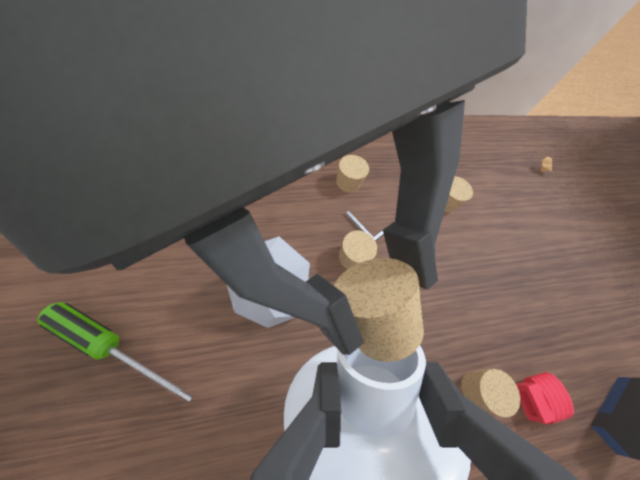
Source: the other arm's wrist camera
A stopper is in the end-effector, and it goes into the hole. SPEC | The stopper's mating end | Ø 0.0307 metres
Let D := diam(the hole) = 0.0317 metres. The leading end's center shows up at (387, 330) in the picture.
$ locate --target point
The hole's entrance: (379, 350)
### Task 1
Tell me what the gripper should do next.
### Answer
Tilt the stopper's rear end 16.5° right and 12.1° farther from the camera, pivoting on its leading end. Shift the stopper 2.0 mm left and 4.1 mm closer to the camera. Then guide it straight in.
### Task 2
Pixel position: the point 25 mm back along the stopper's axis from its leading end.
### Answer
(374, 288)
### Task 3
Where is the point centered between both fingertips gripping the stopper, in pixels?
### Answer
(380, 304)
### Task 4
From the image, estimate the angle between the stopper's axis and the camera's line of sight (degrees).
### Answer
40.0°
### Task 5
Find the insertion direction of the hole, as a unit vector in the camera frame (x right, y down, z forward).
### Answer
[-0.01, 0.92, 0.40]
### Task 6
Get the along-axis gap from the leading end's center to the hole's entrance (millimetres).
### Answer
7.7 mm
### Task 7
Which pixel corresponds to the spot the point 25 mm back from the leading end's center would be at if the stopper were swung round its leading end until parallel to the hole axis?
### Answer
(394, 281)
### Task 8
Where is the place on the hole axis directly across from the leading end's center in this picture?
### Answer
(381, 336)
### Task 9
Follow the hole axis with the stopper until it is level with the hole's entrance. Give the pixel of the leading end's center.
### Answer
(385, 344)
